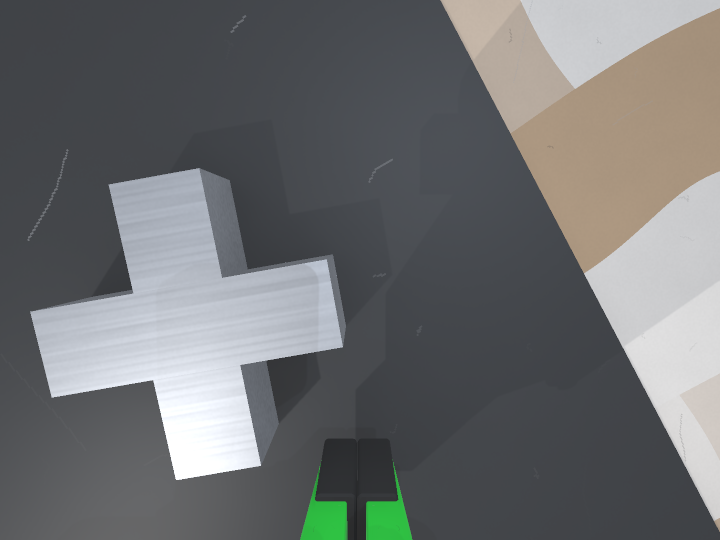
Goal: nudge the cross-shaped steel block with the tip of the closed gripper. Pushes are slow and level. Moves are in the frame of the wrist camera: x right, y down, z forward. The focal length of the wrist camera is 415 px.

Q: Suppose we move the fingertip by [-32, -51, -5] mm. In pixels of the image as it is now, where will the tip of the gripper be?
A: [235, 298]

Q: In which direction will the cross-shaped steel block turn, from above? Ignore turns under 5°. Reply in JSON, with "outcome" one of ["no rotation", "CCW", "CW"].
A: {"outcome": "CCW"}

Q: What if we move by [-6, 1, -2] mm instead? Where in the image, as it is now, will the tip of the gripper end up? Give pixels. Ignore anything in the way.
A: [333, 492]

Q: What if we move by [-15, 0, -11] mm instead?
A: [295, 505]

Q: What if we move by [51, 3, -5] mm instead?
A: [550, 502]
